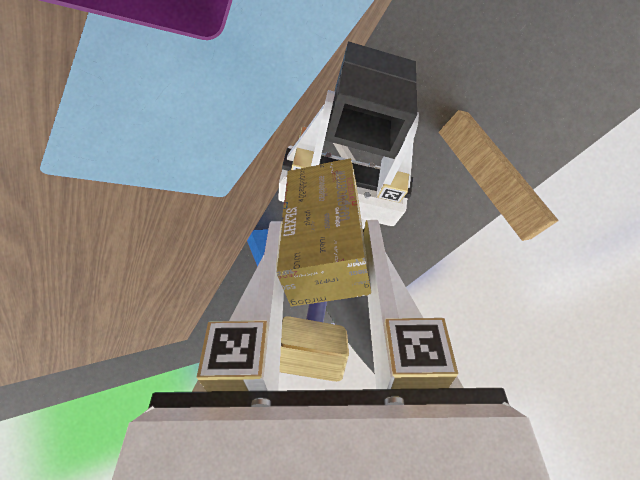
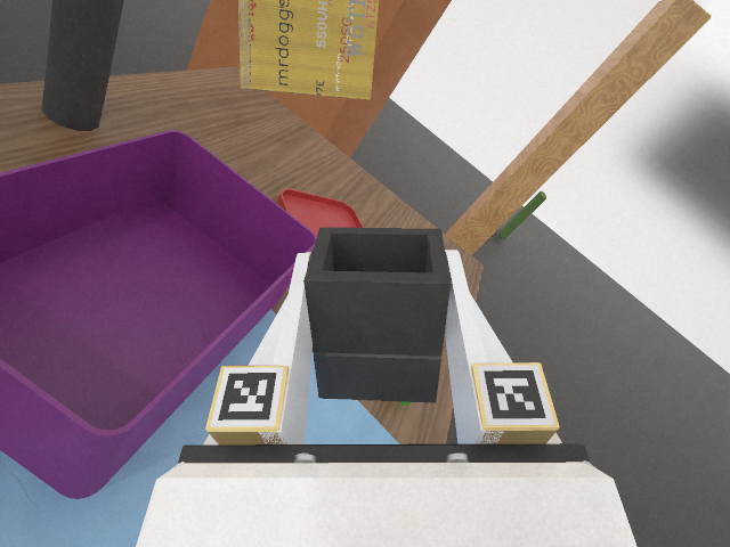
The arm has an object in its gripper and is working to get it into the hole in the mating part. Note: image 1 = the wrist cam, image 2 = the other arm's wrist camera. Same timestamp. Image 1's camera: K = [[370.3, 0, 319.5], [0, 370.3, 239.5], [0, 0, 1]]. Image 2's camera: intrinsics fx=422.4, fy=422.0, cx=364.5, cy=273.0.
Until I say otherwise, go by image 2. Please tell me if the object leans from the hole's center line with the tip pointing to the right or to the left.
Left
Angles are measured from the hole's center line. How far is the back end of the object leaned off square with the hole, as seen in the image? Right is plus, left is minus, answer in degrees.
7°
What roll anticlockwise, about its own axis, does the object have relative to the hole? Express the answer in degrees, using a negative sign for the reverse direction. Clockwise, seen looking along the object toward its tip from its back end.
+26
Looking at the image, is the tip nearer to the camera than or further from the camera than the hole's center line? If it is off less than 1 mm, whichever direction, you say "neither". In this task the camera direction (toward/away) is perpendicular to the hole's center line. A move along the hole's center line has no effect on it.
Further
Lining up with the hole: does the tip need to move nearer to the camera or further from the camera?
Nearer
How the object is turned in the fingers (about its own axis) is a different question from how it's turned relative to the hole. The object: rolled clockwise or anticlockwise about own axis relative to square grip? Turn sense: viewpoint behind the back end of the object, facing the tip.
Anticlockwise
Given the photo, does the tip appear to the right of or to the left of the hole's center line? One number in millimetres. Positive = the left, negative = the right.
+19.6
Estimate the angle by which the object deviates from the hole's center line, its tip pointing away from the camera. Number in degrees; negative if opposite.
-13
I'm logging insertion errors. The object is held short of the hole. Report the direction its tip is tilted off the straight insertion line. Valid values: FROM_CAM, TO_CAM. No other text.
TO_CAM
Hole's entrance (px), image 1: (368, 128)
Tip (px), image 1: (323, 181)
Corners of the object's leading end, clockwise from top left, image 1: (287, 170), (351, 158), (357, 191), (298, 203)
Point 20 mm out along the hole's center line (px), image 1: (366, 151)
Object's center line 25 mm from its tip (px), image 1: (323, 212)
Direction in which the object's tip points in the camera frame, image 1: [0.00, -0.66, 0.75]
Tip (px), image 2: (304, 93)
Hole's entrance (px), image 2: (378, 251)
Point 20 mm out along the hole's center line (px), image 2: (378, 196)
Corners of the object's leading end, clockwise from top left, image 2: (240, 88), (251, 88), (370, 99), (345, 98)
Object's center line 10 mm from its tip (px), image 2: (305, 52)
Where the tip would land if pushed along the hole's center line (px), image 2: (319, 250)
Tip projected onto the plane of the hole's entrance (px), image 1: (335, 119)
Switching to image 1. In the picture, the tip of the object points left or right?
left
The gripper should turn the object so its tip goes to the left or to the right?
So the tip goes to the right.
